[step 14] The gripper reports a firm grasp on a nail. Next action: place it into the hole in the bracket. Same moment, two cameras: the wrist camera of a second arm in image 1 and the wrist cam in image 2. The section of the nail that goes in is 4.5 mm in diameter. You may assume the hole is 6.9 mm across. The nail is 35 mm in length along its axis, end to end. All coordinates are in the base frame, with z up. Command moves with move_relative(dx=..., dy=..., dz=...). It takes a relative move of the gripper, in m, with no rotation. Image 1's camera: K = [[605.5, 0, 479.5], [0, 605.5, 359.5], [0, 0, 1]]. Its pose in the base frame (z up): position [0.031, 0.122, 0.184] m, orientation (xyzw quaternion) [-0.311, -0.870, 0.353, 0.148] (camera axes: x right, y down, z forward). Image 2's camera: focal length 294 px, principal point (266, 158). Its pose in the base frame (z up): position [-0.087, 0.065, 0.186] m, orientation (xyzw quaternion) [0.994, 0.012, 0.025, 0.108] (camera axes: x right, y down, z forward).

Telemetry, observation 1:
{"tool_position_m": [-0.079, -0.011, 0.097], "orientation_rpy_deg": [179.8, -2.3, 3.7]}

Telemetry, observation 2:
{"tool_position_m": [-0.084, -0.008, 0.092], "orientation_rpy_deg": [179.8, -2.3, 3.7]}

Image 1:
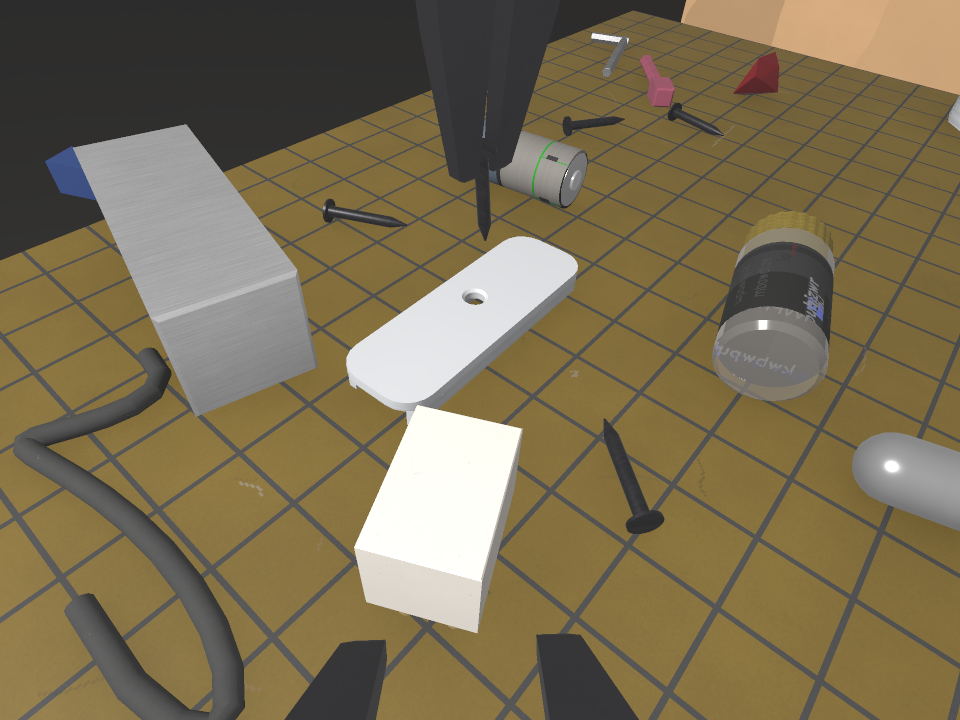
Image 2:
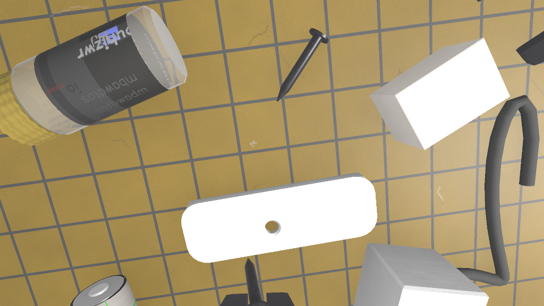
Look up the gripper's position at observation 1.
[-0.079, -0.011, 0.097]

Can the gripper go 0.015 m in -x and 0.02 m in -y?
move_relative(dx=-0.015, dy=-0.020, dz=0.000)

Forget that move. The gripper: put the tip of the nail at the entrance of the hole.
move_relative(dx=0.011, dy=0.009, dz=-0.013)
